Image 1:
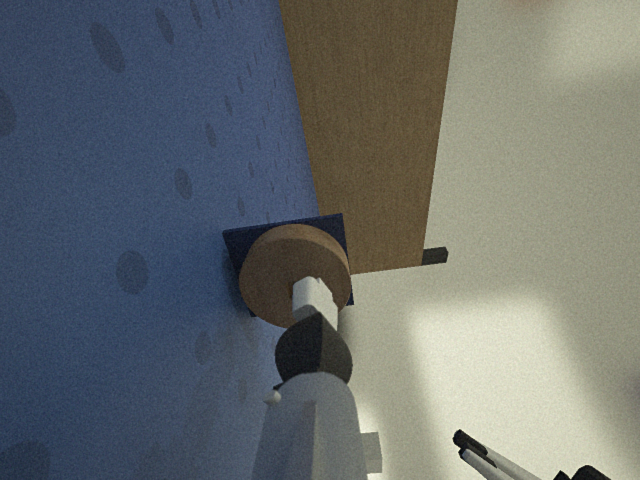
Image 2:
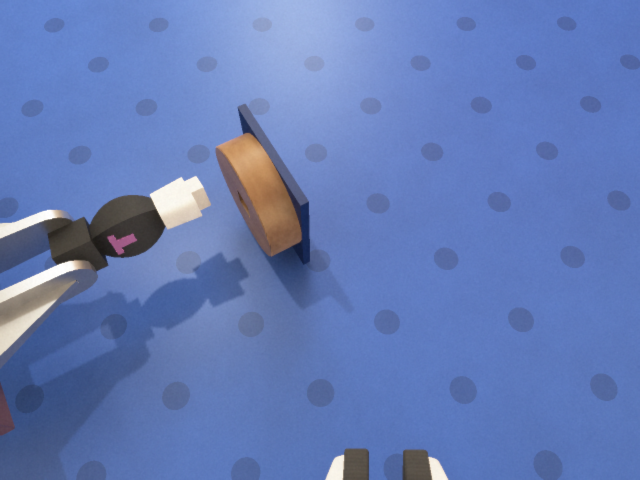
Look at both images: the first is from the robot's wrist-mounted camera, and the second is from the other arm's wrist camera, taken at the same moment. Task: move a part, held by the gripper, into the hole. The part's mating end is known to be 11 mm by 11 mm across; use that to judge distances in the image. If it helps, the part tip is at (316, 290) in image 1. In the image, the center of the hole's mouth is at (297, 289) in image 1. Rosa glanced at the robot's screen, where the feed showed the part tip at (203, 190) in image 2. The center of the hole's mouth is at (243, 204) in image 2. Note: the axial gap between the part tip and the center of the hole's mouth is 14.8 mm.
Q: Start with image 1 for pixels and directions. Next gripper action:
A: Roll the part 24.1 degrees clockwise, as seen from its rear end. Shift the part 9 mm to the left and 12 mm away from the viewer. Then push it straight in.
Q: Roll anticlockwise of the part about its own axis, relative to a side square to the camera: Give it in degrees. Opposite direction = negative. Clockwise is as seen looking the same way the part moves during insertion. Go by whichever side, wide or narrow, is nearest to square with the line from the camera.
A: 34.6
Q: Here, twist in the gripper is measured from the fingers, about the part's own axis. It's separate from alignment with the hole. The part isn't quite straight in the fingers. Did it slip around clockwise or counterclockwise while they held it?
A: It slipped around counterclockwise, 24.1 degrees.
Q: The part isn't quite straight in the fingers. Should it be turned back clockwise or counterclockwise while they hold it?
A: It should be turned back clockwise, 24.1 degrees.
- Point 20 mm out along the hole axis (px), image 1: (294, 315)
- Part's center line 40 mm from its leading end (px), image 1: (314, 360)
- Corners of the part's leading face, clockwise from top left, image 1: (300, 287), (319, 277), (331, 292), (312, 302)
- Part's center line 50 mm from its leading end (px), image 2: (102, 237)
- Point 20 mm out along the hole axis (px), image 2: (206, 222)
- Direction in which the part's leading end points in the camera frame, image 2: [0.86, -0.45, 0.22]
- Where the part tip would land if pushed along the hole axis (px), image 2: (232, 177)
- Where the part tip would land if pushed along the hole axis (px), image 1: (316, 272)
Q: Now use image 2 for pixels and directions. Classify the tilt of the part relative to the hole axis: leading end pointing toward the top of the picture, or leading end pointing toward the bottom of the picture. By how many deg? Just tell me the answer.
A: 0.0 degrees
